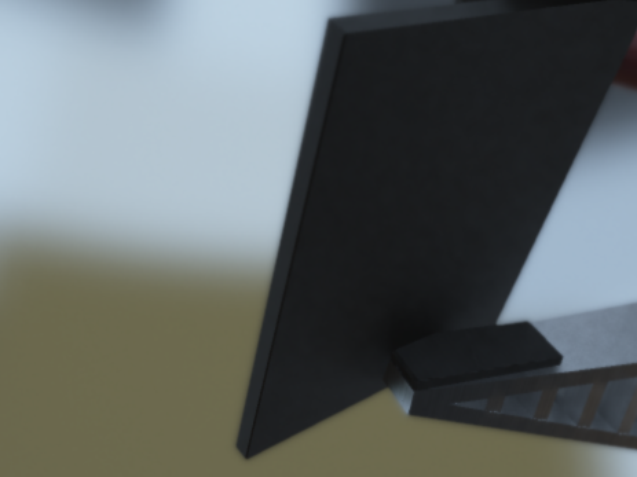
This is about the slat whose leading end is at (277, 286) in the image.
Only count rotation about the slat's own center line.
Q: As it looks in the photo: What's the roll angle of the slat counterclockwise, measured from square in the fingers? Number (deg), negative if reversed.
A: -10.3
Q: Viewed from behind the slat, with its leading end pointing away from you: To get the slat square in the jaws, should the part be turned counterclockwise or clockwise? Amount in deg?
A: 10.3° clockwise
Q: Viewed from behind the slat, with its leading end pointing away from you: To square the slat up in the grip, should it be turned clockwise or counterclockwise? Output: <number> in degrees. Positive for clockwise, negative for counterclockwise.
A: +10.3
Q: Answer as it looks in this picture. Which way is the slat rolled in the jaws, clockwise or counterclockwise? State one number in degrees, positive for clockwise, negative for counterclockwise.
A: +10.3
